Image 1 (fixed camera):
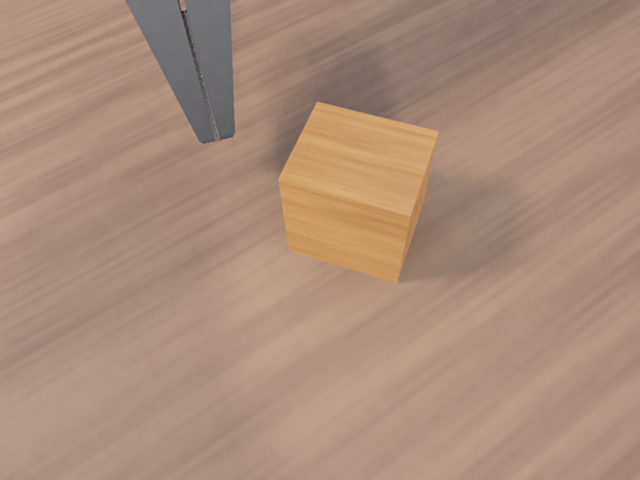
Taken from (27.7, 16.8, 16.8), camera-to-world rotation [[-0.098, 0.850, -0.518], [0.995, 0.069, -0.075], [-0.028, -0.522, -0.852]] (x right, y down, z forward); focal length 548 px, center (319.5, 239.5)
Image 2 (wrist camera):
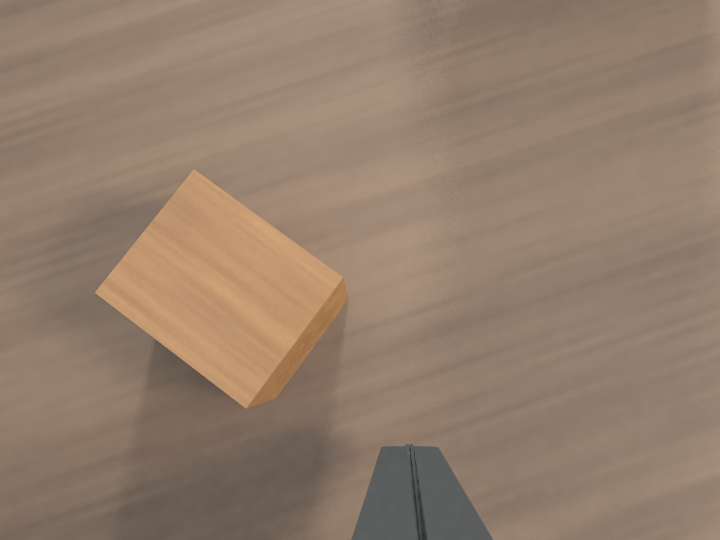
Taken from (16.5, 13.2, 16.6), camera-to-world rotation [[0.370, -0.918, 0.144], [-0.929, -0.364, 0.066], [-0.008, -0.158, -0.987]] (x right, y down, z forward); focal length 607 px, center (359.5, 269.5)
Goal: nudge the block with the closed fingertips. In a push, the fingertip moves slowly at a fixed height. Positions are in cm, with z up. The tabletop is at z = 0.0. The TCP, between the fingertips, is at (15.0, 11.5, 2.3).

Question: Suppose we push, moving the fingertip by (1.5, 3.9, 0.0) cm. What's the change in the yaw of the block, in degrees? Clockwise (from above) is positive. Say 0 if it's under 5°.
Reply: 0
